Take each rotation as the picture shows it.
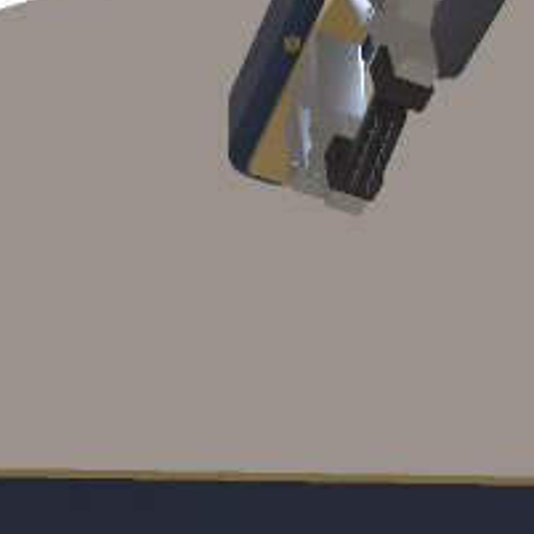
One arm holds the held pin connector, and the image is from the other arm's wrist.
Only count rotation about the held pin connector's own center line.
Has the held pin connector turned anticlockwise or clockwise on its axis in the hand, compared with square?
anticlockwise

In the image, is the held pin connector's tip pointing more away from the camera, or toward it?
toward
